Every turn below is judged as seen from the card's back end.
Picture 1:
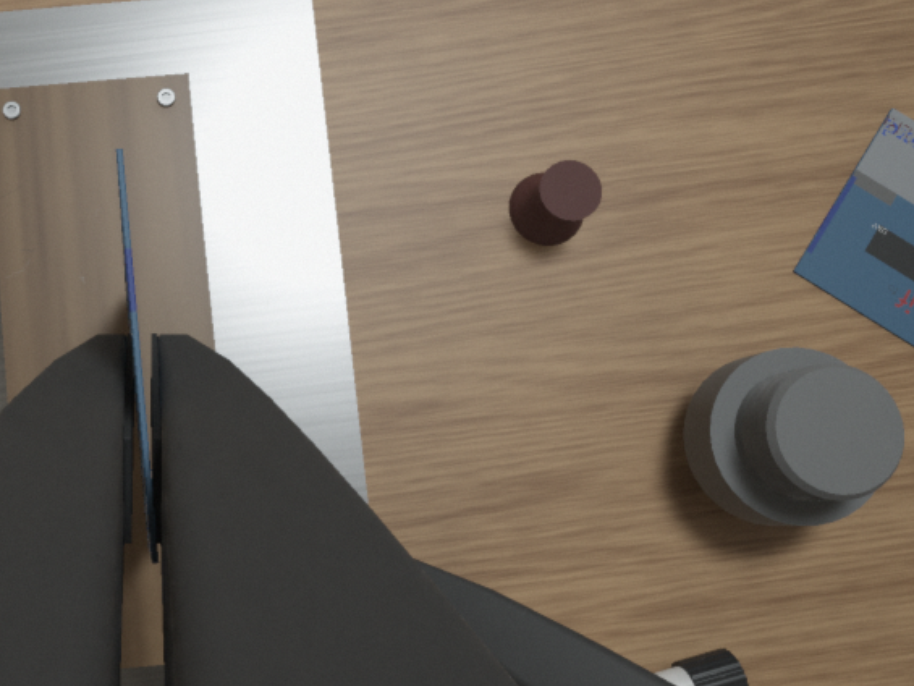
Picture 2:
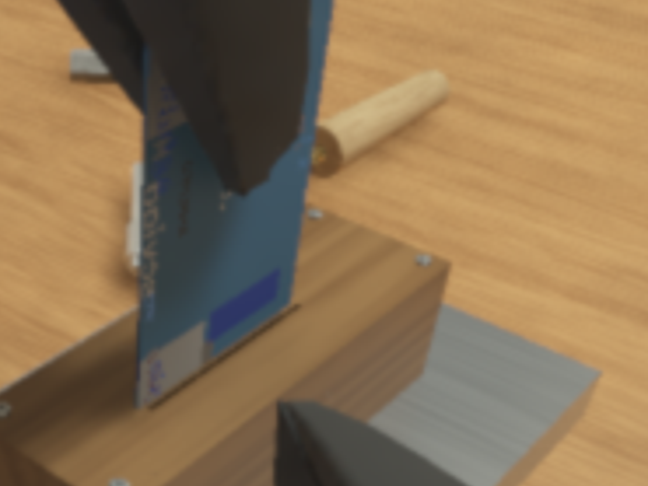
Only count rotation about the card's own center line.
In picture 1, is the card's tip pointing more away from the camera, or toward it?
away
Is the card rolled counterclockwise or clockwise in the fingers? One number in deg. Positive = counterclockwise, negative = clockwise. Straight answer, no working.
+5
